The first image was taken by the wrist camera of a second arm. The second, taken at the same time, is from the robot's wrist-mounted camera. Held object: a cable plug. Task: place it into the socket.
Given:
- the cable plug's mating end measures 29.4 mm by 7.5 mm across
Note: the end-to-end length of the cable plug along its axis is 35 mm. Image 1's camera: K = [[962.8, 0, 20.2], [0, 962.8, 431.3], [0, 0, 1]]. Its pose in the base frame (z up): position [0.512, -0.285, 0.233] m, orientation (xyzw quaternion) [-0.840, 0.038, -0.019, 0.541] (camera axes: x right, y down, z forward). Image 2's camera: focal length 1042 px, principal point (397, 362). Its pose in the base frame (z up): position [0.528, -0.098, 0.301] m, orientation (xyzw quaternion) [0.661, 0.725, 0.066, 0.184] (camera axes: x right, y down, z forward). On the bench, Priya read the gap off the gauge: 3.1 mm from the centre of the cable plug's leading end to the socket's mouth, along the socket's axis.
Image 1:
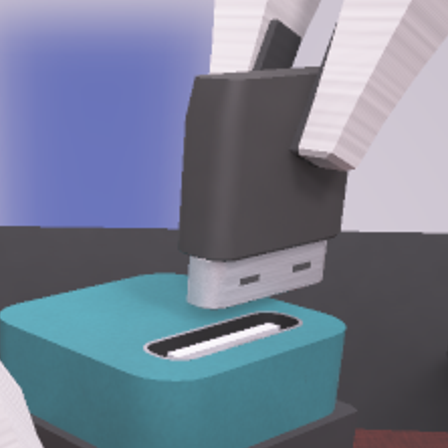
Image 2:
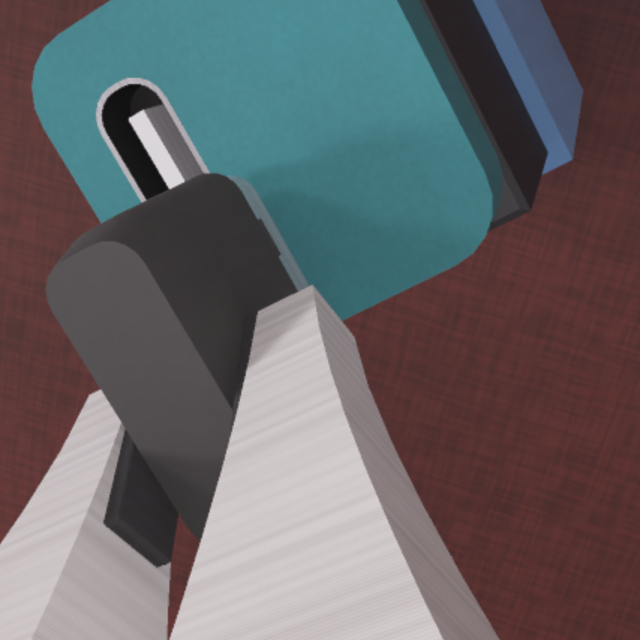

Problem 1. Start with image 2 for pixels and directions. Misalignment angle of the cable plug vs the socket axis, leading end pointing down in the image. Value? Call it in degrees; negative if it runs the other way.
0
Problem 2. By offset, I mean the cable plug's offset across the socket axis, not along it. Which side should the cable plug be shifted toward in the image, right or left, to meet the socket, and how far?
Left, 12.3 mm
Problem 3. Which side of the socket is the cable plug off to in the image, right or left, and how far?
Right, 12.3 mm
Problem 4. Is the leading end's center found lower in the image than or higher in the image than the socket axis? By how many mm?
9.4 mm lower
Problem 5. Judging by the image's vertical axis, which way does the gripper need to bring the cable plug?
Up
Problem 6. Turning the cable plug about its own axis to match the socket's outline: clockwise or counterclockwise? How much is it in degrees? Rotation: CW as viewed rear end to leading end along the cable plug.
0°
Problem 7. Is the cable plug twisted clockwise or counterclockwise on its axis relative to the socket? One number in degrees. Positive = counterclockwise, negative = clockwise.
0
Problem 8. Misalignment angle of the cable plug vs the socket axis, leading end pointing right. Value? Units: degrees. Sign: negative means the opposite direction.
0
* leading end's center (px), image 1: (256, 290)
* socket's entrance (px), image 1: (225, 334)
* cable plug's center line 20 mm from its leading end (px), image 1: (267, 169)
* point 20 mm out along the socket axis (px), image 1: (236, 206)
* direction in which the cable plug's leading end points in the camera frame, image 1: [0.01, 0.91, 0.41]
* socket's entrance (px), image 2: (185, 204)
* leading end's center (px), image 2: (279, 291)
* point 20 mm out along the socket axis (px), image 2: (112, 243)
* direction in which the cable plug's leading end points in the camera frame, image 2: [0.18, -0.34, 0.92]
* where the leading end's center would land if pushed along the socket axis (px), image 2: (286, 284)
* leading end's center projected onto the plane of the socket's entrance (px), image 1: (254, 308)
